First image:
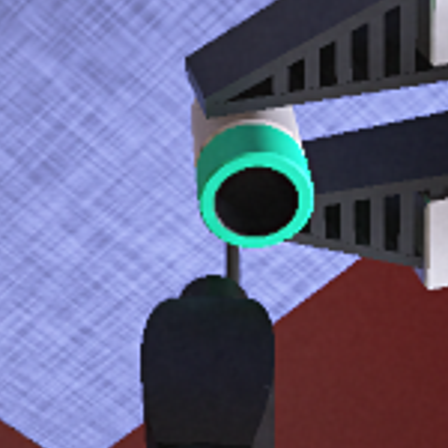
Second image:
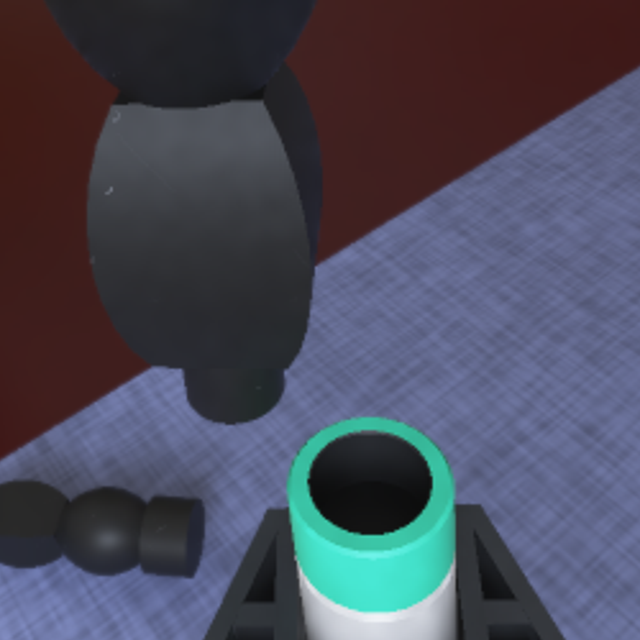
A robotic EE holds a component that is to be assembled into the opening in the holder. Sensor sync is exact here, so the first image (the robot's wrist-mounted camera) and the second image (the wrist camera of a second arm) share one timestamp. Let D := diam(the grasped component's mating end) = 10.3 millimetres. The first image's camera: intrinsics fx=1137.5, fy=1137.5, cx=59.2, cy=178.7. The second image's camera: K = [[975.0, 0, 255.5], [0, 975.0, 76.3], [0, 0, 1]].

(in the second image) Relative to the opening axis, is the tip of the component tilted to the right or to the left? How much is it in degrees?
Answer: 1° left

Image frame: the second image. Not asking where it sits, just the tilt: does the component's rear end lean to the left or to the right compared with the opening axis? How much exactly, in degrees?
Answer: 1° right

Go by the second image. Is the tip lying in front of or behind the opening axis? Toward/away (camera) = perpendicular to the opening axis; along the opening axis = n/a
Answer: behind

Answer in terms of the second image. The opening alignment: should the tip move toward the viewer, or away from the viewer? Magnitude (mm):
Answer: 8.7 mm toward

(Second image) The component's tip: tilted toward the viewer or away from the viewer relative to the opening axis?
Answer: toward

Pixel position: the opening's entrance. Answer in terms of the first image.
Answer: (256, 202)

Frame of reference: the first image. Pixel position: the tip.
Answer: (214, 302)

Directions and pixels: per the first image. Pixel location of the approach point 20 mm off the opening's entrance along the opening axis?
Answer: (270, 287)

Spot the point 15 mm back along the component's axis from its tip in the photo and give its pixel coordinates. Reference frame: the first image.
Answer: (210, 370)

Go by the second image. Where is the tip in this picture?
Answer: (236, 390)

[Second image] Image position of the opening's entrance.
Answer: (369, 479)

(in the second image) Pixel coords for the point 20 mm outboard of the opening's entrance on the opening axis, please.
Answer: (357, 325)

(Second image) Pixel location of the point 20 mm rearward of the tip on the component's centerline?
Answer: (215, 224)

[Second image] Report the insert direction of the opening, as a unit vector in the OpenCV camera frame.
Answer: [0.11, 0.87, 0.48]

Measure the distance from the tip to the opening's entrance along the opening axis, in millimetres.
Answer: 5.1

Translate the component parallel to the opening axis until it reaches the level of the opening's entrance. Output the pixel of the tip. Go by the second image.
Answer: (241, 424)

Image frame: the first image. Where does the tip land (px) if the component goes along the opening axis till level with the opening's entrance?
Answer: (212, 281)

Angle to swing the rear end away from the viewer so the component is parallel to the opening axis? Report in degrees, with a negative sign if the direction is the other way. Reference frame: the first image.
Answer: 1
